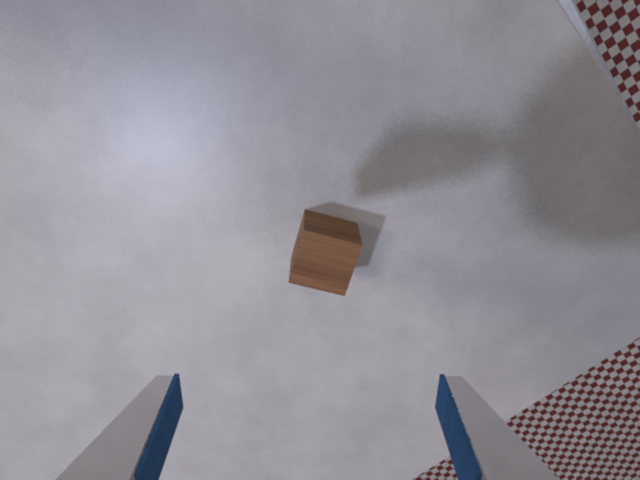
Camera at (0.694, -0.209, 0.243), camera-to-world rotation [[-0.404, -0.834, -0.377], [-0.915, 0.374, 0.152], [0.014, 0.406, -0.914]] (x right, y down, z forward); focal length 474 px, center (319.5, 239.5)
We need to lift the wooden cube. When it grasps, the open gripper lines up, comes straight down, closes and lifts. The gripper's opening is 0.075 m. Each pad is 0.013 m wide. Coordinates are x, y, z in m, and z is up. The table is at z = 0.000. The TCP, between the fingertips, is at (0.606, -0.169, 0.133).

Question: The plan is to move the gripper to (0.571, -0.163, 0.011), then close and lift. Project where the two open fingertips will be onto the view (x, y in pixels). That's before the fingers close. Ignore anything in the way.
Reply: (259, 286) and (393, 286)

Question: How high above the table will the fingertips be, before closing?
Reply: 0.011 m

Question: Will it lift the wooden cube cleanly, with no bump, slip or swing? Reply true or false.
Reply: false

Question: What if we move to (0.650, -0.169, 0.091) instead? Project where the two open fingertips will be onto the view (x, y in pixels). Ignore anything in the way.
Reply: (145, 210) and (367, 212)

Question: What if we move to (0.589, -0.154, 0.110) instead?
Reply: (185, 391) and (395, 391)

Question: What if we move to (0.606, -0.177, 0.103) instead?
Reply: (223, 322) and (438, 323)

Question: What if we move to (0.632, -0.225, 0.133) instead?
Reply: (319, 242) and (612, 245)
